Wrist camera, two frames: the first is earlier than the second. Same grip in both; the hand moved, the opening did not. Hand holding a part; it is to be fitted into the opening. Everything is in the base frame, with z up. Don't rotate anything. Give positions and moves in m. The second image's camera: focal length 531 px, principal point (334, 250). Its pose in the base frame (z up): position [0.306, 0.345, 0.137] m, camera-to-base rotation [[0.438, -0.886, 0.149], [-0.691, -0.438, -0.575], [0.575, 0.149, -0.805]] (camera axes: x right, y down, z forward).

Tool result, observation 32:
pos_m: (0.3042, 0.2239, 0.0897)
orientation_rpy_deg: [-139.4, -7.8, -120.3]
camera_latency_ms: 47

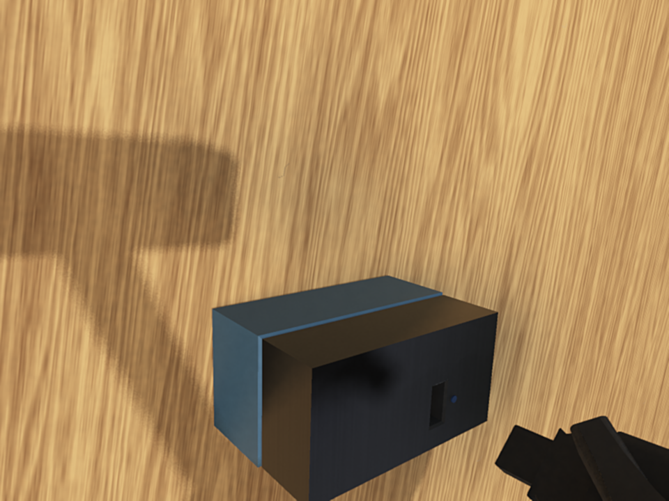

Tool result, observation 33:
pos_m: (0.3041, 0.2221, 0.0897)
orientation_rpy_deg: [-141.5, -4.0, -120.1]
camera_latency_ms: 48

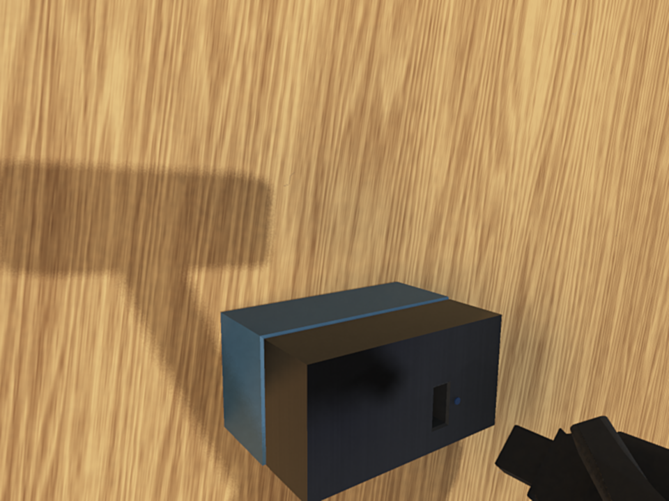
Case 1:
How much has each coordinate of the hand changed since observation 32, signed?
(-0.0001, -0.0018, 0.0000)

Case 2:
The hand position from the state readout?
(0.3041, 0.2221, 0.0897)

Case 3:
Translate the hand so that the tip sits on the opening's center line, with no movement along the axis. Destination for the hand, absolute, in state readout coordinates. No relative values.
(0.3055, 0.2246, 0.0897)
